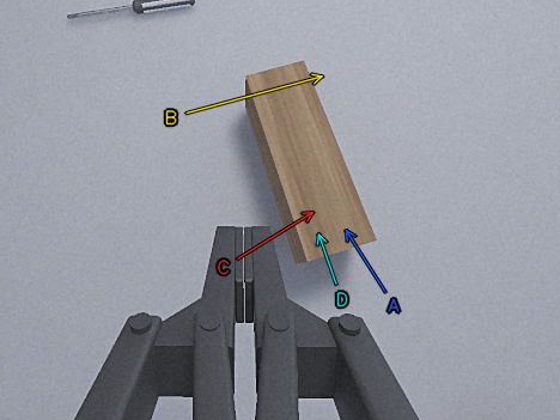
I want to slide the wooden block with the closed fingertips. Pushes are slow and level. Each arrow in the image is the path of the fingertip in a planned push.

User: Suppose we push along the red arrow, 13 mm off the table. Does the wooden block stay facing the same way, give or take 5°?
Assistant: No
